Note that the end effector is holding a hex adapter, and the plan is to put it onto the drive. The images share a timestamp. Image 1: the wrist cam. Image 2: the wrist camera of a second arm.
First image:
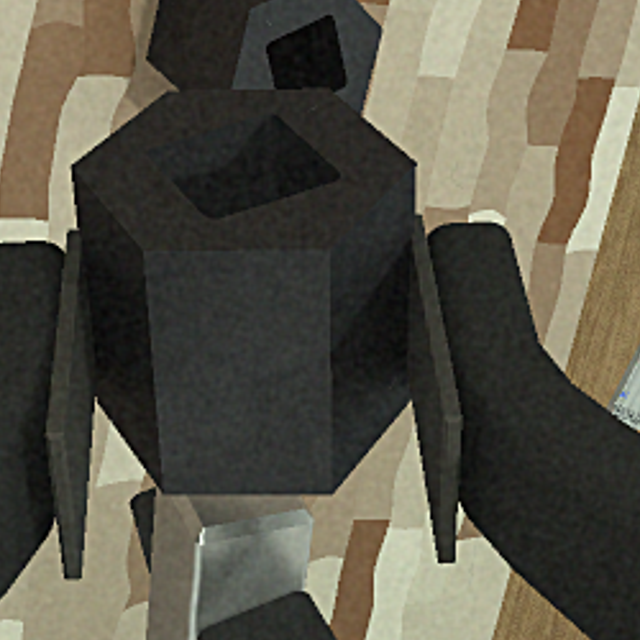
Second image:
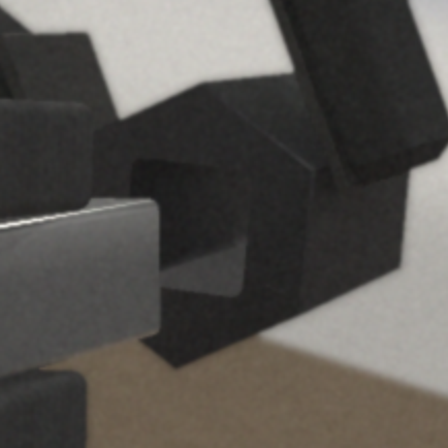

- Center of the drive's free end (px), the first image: (235, 484)
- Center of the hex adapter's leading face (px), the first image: (253, 403)
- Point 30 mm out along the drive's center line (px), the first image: (260, 227)
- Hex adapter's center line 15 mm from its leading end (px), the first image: (247, 276)
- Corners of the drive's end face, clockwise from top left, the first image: (167, 461), (265, 444), (305, 509), (203, 528)
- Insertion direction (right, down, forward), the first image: [-0.08, 0.86, 0.50]
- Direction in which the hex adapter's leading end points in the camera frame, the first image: [0.03, 0.83, 0.56]
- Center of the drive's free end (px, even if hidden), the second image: (109, 263)
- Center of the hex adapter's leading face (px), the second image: (186, 227)
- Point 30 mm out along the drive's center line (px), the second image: (289, 223)
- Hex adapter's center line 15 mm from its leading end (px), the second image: (256, 206)
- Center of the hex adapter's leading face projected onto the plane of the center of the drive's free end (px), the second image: (109, 242)
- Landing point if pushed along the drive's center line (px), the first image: (243, 497)

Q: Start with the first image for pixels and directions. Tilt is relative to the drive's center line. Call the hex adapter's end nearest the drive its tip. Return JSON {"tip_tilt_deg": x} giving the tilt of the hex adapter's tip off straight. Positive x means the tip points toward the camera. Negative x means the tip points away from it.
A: {"tip_tilt_deg": -4}

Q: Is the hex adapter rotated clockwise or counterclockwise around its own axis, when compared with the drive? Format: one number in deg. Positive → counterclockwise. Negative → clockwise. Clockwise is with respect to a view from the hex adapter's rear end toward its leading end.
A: +7

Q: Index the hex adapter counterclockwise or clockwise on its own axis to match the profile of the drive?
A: Clockwise

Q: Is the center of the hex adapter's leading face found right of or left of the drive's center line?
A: Right

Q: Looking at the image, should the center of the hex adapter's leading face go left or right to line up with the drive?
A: Left

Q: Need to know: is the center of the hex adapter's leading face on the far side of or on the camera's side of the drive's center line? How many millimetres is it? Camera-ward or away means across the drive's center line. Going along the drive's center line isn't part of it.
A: 2 mm to the camera's side

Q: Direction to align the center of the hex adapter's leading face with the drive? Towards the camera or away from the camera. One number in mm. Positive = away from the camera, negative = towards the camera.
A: +2

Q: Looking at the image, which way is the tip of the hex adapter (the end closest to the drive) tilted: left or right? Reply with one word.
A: right

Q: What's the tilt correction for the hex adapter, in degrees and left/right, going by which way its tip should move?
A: 6° left

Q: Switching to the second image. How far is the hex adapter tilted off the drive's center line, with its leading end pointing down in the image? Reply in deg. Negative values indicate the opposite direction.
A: +3

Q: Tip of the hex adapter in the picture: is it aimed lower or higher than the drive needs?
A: lower
